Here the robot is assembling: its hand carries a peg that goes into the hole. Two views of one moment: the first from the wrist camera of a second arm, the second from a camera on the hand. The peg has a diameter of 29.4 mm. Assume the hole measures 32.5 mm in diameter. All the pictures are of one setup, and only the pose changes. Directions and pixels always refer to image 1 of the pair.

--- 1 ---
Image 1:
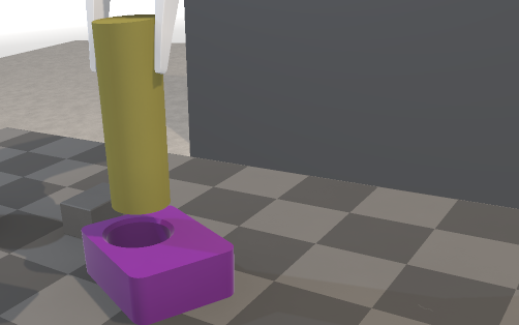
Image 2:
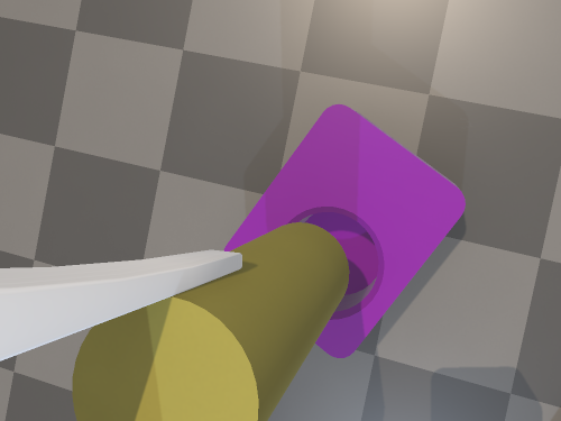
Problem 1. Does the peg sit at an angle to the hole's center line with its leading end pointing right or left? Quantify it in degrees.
0.0 degrees

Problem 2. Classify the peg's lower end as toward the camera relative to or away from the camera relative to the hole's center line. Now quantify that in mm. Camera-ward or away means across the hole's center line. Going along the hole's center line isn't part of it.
5.0 mm away

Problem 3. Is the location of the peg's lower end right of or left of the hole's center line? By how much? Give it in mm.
2.6 mm right

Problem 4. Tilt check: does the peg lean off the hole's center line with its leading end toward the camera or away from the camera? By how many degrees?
0.0 degrees

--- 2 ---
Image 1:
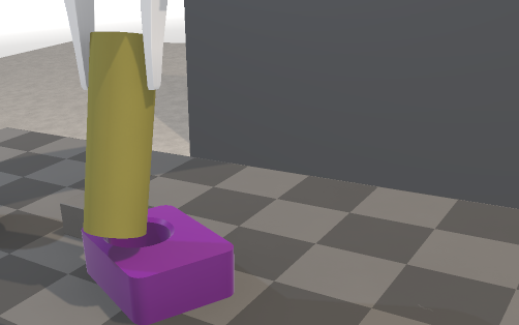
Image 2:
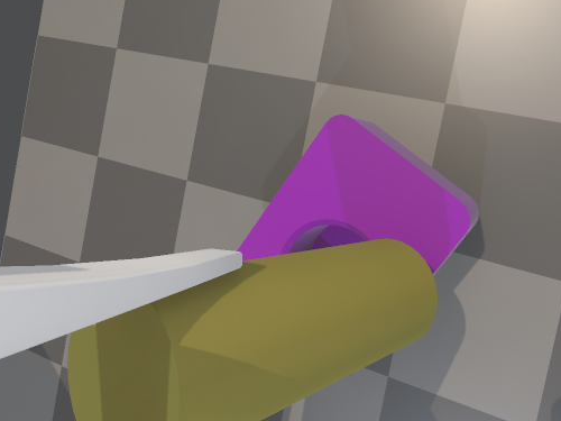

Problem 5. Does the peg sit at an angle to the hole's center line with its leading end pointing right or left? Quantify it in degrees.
8.7 degrees left

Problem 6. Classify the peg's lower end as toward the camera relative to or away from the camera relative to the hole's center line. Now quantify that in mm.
18.8 mm toward

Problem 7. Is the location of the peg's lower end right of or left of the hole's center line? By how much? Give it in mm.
11.2 mm left

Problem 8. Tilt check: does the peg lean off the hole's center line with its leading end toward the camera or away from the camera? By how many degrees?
11.8 degrees toward

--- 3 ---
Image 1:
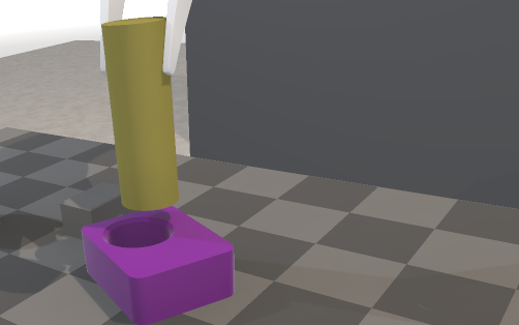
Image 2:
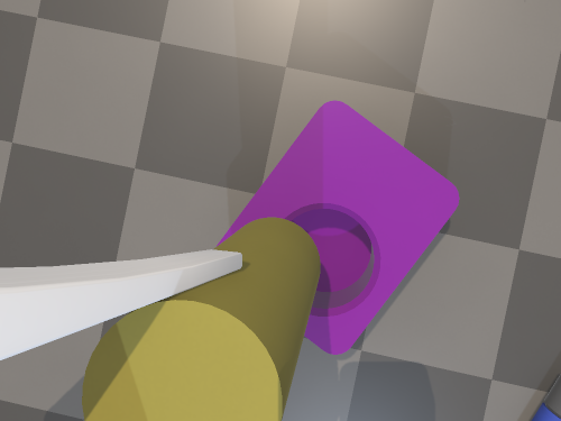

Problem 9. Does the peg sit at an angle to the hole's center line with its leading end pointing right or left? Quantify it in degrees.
0.8 degrees right

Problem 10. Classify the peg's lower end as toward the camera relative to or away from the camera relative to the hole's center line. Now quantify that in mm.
13.1 mm away

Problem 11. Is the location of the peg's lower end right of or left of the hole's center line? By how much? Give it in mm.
7.4 mm right

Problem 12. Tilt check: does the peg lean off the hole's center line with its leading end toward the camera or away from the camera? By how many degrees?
1.1 degrees toward
